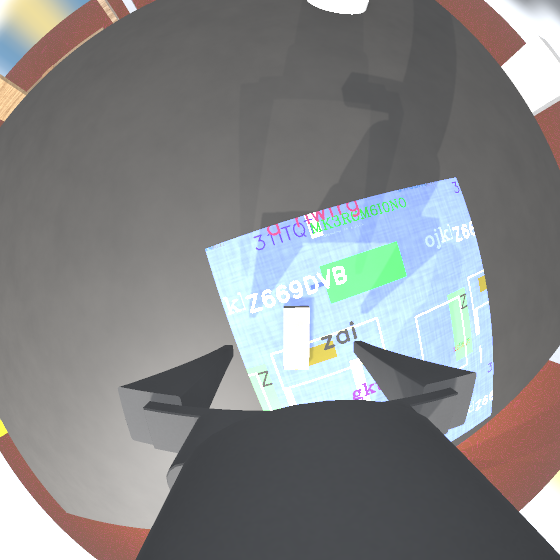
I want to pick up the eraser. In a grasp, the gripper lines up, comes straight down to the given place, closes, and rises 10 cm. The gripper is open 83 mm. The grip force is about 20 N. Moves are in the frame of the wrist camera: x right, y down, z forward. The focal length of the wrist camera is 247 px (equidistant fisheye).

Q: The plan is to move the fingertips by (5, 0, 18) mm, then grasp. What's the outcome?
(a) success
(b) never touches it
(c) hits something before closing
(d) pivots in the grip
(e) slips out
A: b

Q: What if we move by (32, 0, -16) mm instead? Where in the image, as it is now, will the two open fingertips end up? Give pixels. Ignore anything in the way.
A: (279, 358) and (404, 349)
